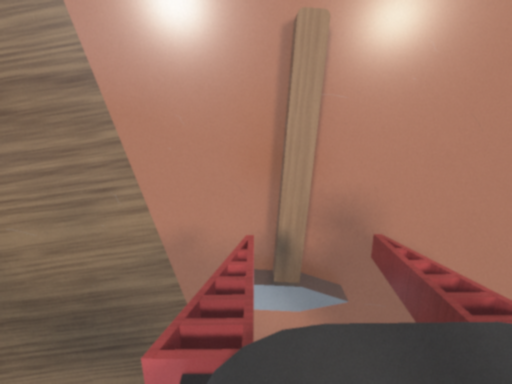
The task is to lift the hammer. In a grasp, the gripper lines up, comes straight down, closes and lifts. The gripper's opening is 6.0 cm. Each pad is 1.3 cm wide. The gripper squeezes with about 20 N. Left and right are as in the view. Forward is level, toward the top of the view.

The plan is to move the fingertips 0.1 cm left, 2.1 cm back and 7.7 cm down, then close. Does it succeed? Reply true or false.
true
